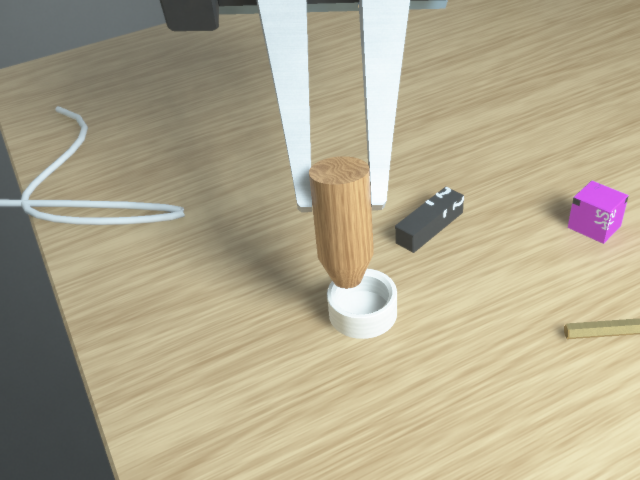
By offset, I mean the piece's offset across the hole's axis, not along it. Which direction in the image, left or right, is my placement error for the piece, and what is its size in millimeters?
Left, 7.2 mm

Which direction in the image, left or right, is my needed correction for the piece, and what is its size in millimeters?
Right, 7.2 mm

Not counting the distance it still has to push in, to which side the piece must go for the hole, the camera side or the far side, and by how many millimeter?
To the far side, 5.9 mm.

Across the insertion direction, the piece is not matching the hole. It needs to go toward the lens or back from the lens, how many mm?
Back from the lens, 5.9 mm.

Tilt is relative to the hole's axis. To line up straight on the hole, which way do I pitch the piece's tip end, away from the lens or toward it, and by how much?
Away from the lens, 8.3°

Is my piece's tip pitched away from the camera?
No.

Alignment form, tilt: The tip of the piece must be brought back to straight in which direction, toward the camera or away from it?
The tip must be brought back 8.3° away from the camera.
